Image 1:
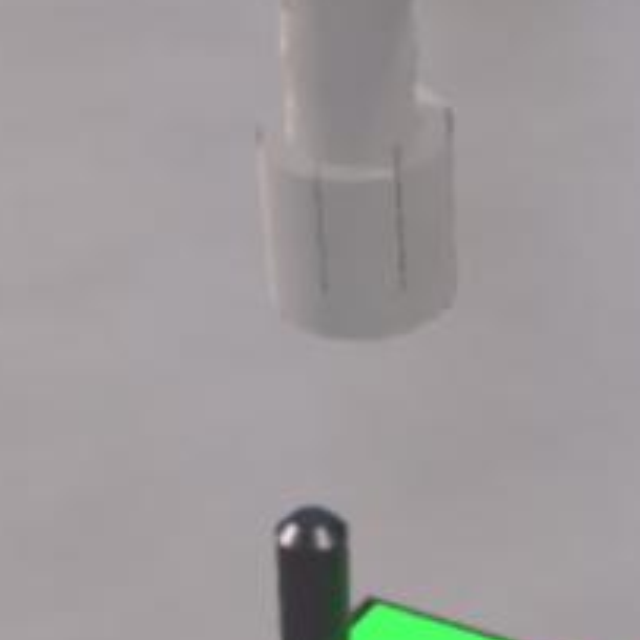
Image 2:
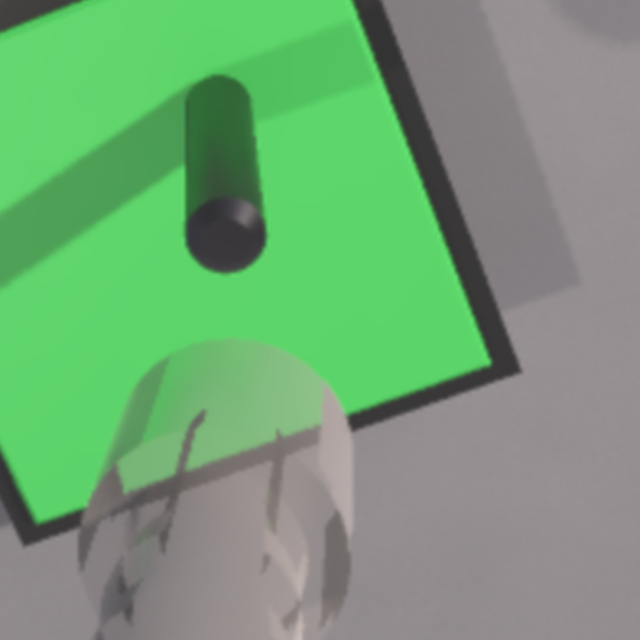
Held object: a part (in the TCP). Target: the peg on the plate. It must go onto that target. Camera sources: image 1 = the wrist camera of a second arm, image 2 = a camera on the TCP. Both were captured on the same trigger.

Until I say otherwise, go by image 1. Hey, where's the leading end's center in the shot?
(364, 286)

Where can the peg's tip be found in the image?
(311, 517)

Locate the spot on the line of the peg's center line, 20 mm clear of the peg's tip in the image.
(304, 345)

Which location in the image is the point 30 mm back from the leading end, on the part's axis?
(348, 19)

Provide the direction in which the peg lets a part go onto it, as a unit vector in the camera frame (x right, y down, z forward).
[0.05, 0.85, 0.53]

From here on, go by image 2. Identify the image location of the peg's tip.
(226, 242)

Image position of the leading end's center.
(233, 450)

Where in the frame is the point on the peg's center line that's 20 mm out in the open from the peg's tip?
(231, 339)

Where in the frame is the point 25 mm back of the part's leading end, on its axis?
(204, 604)

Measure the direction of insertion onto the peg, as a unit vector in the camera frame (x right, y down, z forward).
[0.01, -0.30, 0.96]

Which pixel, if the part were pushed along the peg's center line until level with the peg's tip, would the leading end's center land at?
(226, 319)

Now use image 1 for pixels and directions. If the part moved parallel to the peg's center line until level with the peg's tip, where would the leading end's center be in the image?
(369, 492)

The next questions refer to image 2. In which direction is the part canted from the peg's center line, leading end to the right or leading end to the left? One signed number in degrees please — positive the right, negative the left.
5

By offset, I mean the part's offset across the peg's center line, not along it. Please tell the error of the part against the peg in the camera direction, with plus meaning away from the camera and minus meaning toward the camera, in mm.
+7.6 mm

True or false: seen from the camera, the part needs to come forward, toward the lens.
True

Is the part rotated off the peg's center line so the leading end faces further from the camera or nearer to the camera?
further

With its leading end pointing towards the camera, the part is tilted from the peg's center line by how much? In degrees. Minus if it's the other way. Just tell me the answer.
-7
